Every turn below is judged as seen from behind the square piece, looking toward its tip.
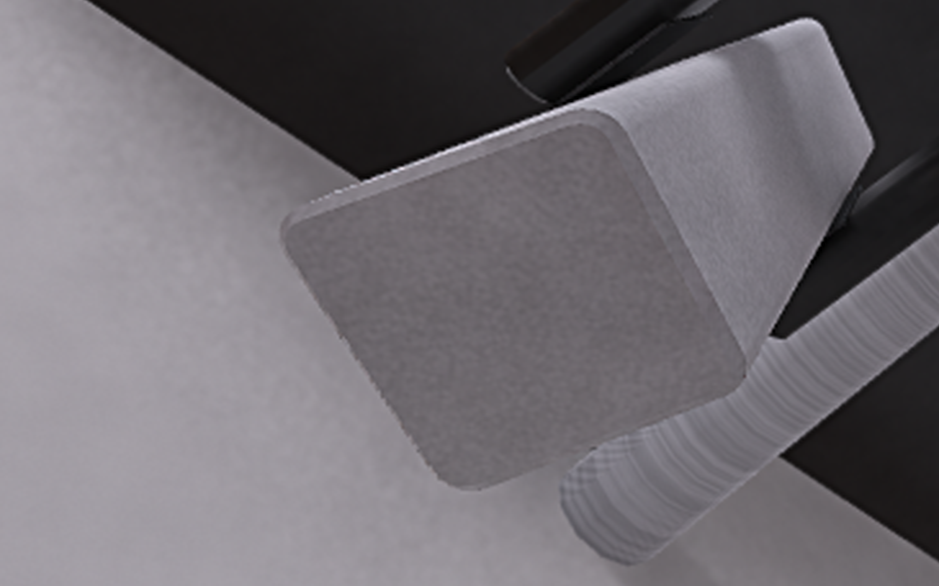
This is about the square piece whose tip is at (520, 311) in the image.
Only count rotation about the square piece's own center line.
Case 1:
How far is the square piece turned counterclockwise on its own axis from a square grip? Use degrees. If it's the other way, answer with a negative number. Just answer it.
17

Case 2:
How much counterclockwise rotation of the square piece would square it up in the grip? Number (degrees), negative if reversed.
-17

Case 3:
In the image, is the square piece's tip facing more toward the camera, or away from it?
Toward
